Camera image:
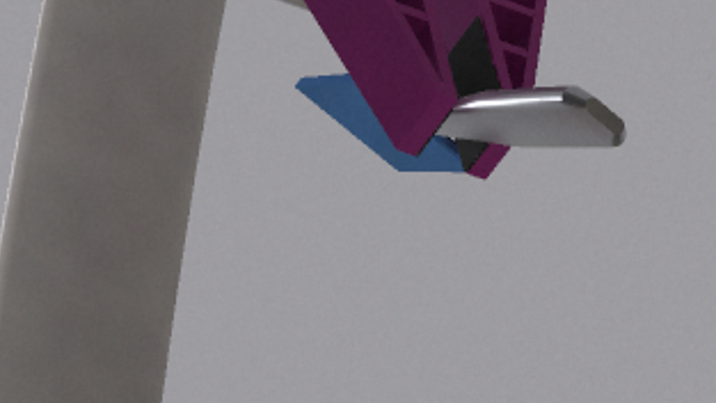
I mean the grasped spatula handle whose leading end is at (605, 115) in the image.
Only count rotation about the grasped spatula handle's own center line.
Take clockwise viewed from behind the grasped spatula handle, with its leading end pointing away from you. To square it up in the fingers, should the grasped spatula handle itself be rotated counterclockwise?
no
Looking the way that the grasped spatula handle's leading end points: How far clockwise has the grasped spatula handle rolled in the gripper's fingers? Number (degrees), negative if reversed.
-20
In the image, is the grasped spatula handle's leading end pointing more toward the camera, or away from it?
toward
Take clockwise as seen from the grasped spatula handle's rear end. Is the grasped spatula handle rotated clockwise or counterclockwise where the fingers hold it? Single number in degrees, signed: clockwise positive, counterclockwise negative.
-20
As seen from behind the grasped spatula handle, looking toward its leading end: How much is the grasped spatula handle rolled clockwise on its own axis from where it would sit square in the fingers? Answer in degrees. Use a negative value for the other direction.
-20
